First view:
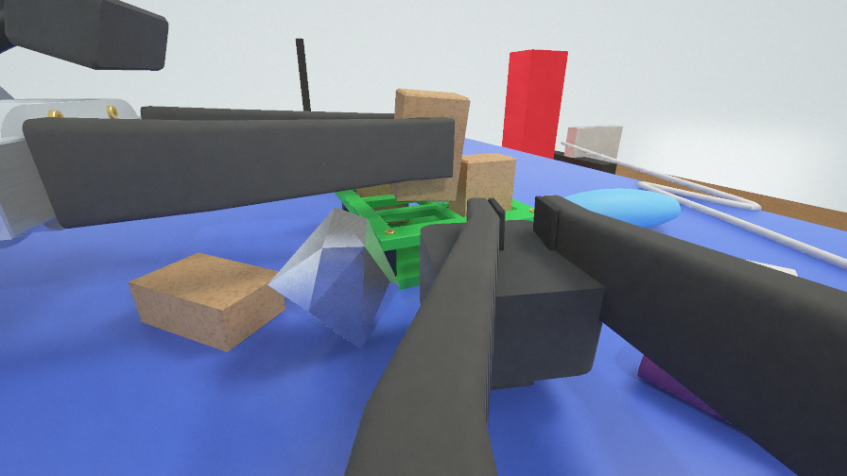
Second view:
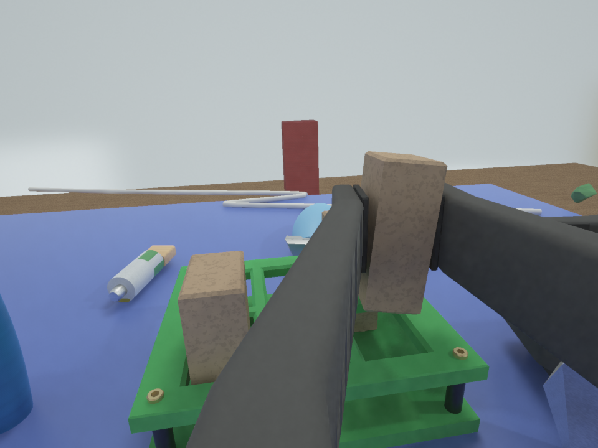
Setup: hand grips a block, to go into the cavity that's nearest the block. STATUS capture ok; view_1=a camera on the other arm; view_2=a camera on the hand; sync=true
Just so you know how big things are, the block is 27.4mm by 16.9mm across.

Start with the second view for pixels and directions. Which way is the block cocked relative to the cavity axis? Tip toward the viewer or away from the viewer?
toward
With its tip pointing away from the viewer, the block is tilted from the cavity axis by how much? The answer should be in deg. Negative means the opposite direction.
-5
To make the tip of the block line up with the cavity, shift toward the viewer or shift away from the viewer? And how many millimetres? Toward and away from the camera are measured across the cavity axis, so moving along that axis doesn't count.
3.0 mm toward
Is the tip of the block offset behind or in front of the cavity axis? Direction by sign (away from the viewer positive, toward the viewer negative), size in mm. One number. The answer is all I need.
3.0
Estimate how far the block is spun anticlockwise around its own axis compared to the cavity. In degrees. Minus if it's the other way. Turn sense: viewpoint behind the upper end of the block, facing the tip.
-8
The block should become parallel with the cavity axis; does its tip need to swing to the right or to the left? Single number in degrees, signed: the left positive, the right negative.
-5
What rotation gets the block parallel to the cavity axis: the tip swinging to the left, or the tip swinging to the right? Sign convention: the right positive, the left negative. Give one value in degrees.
5
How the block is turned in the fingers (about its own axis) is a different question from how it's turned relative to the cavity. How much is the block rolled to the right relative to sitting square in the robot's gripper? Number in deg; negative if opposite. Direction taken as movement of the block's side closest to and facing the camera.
0
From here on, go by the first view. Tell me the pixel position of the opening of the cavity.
(415, 215)
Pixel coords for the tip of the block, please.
(421, 195)
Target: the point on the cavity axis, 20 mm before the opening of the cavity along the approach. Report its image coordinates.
(415, 174)
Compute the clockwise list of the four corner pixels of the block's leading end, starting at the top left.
(392, 190), (442, 190), (452, 201), (398, 202)
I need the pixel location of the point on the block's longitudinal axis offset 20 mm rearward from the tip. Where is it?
(426, 153)
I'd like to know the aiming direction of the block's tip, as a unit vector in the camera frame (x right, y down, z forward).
[-0.10, 0.88, 0.46]
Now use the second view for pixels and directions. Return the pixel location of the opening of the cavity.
(379, 324)
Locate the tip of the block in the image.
(381, 293)
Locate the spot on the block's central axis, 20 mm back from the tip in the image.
(389, 236)
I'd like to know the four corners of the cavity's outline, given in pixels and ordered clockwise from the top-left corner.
(338, 303), (389, 298), (428, 349), (365, 358)
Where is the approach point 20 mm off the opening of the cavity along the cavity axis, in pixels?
(381, 270)
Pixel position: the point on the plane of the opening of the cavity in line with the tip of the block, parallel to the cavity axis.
(380, 319)
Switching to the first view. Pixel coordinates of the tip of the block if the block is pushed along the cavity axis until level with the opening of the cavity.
(421, 215)
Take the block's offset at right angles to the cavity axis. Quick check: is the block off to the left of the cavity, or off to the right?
It's off to the right.
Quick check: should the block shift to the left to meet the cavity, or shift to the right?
It should shift to the left.
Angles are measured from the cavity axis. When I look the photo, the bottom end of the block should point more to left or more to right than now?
right
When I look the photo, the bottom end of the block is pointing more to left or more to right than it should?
left
